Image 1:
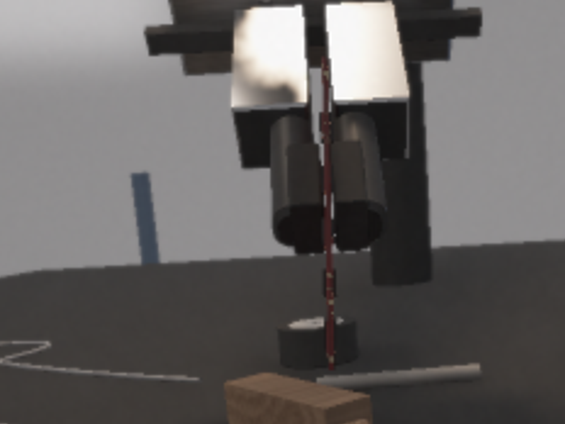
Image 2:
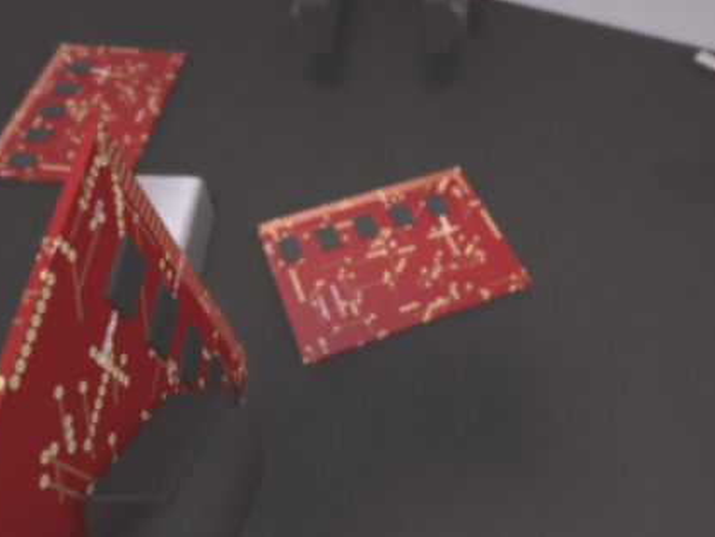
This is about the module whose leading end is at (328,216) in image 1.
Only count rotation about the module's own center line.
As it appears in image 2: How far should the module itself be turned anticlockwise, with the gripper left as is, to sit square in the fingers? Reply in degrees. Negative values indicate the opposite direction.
-3
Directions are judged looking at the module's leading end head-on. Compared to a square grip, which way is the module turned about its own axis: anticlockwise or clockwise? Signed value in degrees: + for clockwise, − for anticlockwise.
3
